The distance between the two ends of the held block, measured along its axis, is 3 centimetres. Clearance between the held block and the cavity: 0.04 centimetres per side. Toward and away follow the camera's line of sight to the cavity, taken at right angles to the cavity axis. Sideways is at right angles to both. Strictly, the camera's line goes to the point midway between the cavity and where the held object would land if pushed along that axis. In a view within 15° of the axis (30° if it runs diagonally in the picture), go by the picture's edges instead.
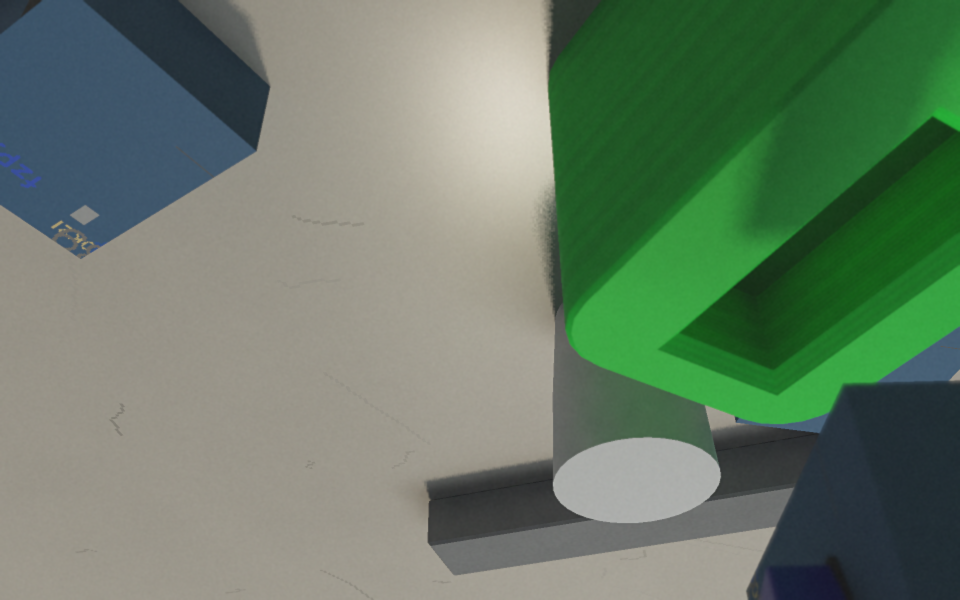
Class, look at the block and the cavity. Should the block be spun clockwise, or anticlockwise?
clockwise
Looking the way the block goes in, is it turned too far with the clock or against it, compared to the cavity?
Against it
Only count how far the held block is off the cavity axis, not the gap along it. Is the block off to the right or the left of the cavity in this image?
The left
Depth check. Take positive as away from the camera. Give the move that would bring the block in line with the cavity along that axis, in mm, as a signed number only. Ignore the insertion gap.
+2.5
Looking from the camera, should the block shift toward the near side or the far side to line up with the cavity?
Far side
